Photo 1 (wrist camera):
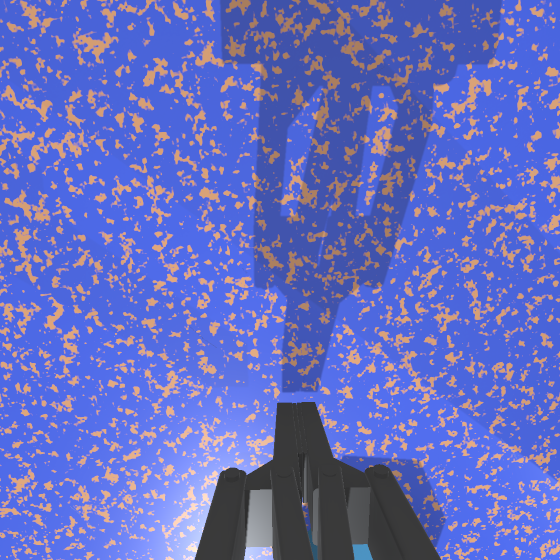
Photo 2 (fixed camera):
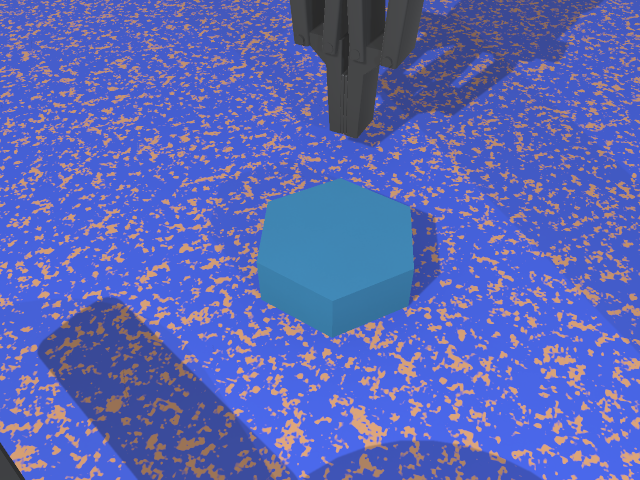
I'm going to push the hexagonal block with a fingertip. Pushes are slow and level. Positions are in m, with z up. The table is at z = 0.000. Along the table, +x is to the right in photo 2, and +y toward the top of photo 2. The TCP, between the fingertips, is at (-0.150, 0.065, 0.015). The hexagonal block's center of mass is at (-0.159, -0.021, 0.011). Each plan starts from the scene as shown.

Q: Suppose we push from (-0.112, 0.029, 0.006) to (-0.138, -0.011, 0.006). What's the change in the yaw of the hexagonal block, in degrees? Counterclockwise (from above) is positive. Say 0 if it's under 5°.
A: -6

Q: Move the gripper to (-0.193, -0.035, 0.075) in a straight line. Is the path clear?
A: Yes

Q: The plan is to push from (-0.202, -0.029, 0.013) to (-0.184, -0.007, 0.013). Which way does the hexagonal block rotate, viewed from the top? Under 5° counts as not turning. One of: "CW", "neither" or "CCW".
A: CW
